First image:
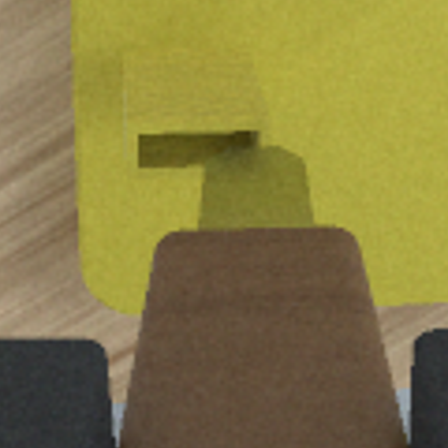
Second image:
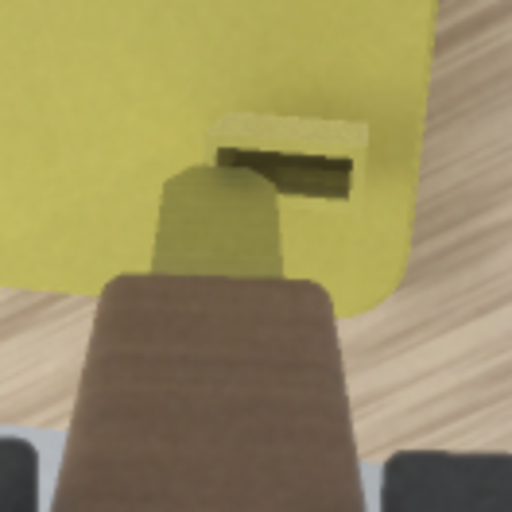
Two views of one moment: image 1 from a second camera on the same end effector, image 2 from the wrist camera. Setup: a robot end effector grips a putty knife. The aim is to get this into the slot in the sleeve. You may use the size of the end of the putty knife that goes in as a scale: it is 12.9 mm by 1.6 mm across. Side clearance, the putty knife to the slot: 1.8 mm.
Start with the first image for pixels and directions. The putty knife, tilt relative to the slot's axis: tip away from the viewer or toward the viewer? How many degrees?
10 deg away

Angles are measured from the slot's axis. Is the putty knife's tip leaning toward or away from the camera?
It's leaning away from the camera.

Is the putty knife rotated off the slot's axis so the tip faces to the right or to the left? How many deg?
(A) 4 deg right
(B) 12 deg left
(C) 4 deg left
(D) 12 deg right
A

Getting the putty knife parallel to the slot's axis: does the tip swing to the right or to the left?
left

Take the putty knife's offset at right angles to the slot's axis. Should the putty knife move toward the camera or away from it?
toward

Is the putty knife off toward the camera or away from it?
away
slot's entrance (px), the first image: (198, 149)
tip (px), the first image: (254, 149)
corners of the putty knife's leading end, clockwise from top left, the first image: (229, 147), (278, 146), (278, 151), (230, 153)
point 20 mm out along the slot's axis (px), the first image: (210, 217)
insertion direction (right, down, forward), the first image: [-0.11, -0.34, 0.93]
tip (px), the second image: (220, 169)
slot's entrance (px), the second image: (282, 173)
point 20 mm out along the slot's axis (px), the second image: (271, 198)
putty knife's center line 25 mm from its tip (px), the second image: (218, 240)
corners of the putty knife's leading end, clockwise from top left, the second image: (193, 165), (247, 167), (247, 173), (193, 171)
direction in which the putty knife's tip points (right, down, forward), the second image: [0.01, -0.42, 0.91]
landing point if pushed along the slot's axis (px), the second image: (221, 168)
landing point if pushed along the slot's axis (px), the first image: (253, 147)

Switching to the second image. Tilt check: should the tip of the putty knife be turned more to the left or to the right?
right

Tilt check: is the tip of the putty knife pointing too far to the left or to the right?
left

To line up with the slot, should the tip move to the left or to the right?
right
